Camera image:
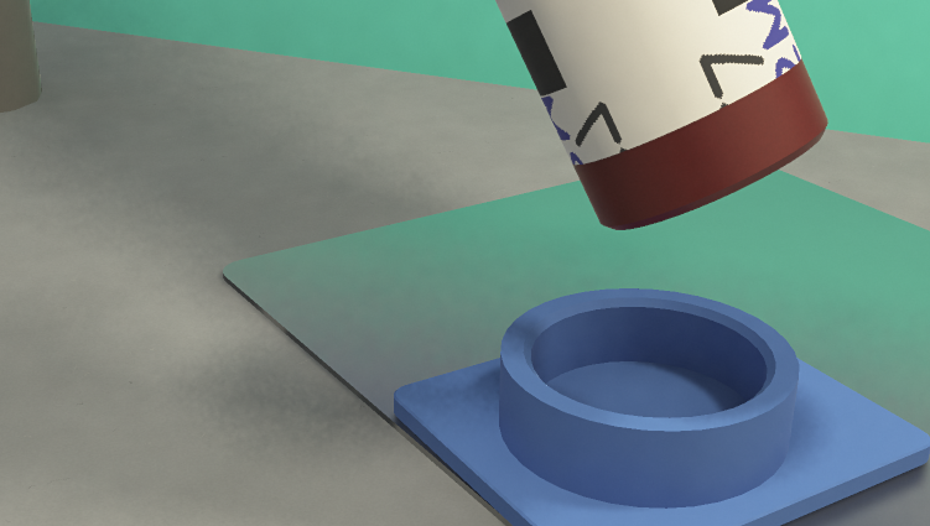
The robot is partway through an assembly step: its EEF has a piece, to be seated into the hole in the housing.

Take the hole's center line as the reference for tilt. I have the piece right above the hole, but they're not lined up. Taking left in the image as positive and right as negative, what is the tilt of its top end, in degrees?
29°

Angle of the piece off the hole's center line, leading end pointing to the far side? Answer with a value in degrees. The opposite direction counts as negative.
-10

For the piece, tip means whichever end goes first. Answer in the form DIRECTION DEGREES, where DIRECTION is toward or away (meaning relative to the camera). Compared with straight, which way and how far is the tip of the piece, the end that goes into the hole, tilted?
toward 10

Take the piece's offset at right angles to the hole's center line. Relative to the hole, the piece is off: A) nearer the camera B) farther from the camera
A

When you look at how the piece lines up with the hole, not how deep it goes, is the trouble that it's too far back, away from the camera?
No

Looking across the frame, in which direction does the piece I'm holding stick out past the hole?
To the right.

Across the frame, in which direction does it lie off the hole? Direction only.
right
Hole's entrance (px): x=648, y=352
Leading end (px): x=715, y=178
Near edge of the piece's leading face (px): x=705, y=204
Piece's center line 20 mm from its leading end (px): x=679, y=100
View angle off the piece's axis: 81°
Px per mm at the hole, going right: 3.8
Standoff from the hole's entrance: 54.9 mm
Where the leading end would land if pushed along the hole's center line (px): x=694, y=384
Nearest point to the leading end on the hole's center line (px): x=665, y=153
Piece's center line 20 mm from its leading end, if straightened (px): x=723, y=95
